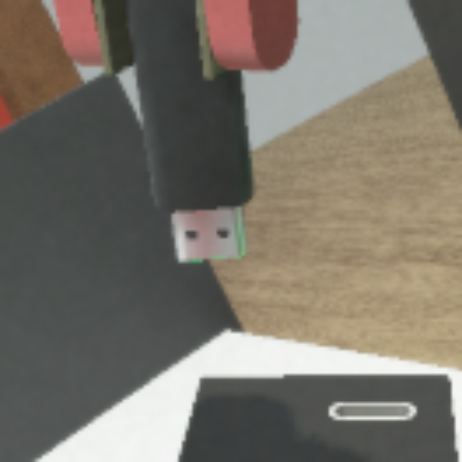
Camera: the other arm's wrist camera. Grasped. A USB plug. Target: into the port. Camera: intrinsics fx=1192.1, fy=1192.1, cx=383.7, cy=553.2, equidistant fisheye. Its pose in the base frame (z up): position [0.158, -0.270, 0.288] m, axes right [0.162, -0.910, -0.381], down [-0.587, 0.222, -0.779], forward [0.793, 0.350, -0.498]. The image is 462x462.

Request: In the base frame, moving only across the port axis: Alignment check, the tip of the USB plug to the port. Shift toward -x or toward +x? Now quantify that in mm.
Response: 5.3 mm -x

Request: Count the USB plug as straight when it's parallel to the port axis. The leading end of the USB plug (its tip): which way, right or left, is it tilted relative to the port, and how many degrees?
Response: Right, 3°

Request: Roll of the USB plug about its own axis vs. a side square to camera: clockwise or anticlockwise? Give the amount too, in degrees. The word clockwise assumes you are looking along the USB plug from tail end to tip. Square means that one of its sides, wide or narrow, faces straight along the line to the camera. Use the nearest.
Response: 10° clockwise
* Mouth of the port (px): (372, 411)

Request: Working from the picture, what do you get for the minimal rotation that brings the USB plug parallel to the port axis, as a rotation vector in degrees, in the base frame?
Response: [2, 4, 2]
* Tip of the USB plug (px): (212, 255)
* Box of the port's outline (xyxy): [334, 404, 411, 418]

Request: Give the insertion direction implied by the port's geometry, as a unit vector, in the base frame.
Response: [0.00, 0.39, -0.92]

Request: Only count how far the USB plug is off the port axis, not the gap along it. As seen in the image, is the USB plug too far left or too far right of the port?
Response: Too far left
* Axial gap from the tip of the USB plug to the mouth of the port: 16.3 mm

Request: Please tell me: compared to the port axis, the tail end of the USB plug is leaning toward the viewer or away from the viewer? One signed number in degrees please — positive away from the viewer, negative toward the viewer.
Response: -3

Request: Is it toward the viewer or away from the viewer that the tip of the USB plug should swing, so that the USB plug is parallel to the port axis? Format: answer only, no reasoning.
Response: Toward

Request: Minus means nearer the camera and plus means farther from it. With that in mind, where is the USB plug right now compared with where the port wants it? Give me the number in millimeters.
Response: +10.0 mm

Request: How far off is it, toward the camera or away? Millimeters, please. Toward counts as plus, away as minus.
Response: -10.0 mm
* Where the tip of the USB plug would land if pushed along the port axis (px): (221, 378)
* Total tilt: 5°
